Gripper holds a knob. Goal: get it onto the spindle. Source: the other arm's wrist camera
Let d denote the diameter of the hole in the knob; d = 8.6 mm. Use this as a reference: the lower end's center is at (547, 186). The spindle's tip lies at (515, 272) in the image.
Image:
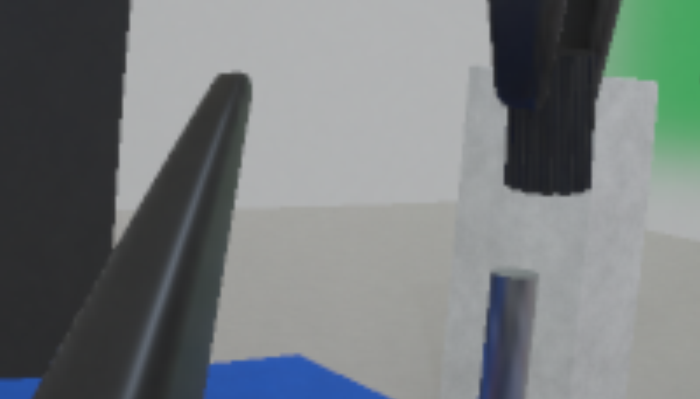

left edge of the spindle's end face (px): (491, 270)
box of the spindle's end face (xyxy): [491, 267, 539, 278]
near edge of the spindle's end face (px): (514, 277)
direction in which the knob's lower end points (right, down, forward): [-0.04, 1.00, 0.03]
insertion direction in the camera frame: [-0.09, 1.00, -0.05]
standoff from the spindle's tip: 15.7 mm
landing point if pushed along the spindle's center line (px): (538, 277)
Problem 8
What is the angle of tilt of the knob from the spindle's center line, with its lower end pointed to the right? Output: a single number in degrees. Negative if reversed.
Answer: 2
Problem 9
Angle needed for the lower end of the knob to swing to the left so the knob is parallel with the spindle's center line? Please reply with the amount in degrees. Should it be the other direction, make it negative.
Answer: 2
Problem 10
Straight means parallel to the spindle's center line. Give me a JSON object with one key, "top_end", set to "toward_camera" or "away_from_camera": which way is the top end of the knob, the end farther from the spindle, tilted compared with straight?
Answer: {"top_end": "toward_camera"}
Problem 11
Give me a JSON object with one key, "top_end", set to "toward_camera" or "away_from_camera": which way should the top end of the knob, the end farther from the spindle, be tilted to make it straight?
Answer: {"top_end": "away_from_camera"}
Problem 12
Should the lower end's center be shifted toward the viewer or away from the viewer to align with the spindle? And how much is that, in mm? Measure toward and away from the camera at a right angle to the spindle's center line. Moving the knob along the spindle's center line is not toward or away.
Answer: Unclear from this view: somewhere between 4.0 mm toward and 9.0 mm away. A closer look or another angle would help.
